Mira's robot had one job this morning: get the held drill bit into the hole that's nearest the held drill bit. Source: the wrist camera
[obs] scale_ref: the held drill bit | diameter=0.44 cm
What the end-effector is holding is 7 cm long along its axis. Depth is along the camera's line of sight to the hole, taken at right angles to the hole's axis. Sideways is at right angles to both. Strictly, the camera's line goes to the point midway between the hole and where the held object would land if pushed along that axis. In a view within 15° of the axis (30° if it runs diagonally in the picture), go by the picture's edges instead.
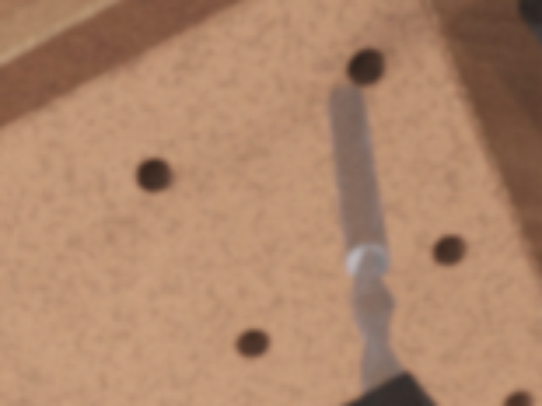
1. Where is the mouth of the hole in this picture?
(366, 67)
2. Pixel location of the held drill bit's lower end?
(345, 100)
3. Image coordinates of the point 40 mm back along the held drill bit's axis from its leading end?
(376, 320)
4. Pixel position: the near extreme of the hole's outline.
(359, 50)
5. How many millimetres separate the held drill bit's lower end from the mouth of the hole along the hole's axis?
4 mm
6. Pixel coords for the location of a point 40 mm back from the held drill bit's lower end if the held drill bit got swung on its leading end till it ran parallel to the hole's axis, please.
(419, 289)
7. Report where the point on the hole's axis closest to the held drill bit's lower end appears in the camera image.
(372, 81)
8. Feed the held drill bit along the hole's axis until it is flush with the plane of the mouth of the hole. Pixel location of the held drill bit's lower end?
(339, 86)
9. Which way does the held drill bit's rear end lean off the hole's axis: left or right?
Left
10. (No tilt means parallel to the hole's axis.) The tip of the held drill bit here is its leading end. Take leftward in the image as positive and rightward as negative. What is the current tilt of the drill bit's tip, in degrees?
-6.8°
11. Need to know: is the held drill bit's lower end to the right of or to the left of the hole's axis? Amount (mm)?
Left, 4 mm
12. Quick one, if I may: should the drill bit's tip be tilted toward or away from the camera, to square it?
Away
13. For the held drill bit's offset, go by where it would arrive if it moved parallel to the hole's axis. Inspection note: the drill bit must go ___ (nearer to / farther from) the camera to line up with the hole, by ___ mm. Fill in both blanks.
Nearer to, 1 mm
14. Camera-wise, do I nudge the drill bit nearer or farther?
nearer
